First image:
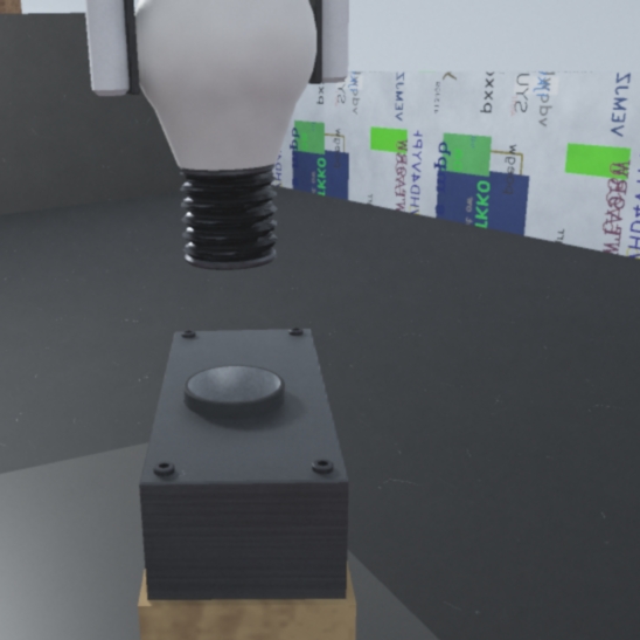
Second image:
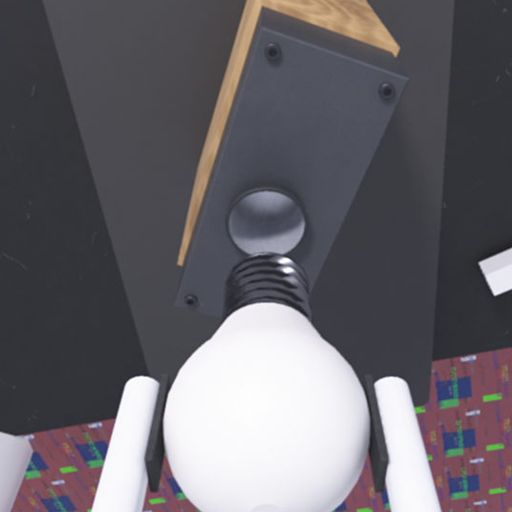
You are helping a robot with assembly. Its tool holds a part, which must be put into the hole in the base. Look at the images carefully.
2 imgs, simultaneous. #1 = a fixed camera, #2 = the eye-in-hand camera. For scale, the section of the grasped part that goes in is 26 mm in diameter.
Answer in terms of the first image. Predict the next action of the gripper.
It's lined up and straight, so slide it straight in.
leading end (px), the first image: (230, 259)
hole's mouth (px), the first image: (234, 382)
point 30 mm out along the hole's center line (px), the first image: (231, 282)
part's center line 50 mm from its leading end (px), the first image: (224, 67)
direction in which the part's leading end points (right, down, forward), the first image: [0.04, 0.94, 0.32]
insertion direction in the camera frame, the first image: [0.04, 0.95, 0.32]
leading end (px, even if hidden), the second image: (267, 285)
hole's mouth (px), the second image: (266, 225)
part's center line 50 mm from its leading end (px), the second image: (266, 408)
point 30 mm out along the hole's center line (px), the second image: (266, 273)
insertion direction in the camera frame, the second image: [0.00, -0.56, 0.83]
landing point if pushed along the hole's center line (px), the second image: (266, 225)
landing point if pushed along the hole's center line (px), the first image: (234, 383)
